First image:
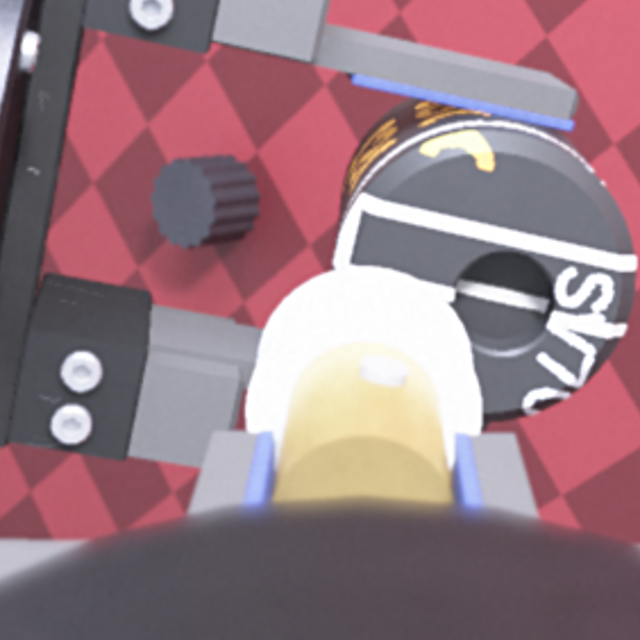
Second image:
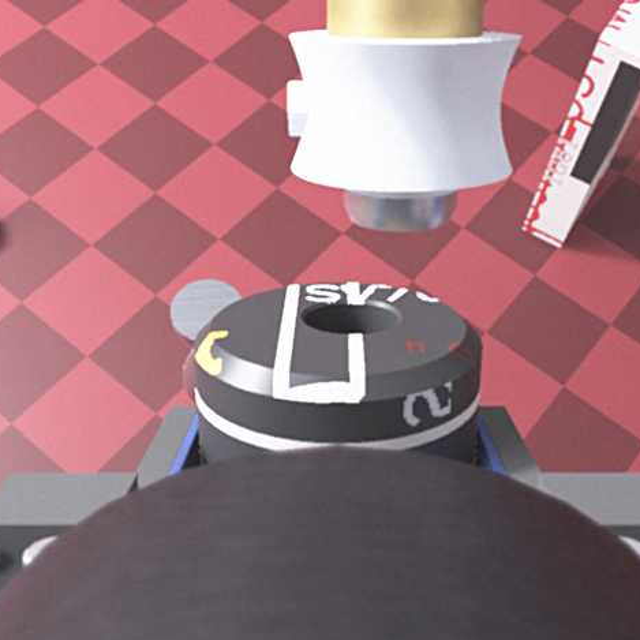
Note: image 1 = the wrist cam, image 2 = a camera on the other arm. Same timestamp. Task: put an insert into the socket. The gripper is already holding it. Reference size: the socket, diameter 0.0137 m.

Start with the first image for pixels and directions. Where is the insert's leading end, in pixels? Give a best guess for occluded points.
(364, 355)
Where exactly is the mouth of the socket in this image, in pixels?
(504, 304)
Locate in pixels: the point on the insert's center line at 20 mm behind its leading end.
(364, 412)
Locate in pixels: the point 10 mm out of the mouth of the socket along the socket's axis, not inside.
(511, 325)
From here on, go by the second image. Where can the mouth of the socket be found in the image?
(351, 315)
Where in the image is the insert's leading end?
(399, 218)
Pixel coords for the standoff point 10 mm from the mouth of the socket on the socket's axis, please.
(351, 249)
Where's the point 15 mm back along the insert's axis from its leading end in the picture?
(403, 88)
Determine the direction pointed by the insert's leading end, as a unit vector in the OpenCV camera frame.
[0.00, 0.93, 0.37]
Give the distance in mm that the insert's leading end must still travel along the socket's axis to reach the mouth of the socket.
19 mm
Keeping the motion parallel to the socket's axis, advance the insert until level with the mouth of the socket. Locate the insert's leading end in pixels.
(396, 365)
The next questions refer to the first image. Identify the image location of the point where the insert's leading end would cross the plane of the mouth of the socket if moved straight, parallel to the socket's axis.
(365, 312)
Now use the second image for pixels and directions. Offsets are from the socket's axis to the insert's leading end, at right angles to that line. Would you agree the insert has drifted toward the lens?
Yes
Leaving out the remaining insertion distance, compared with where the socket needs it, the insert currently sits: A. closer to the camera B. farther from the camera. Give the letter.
A
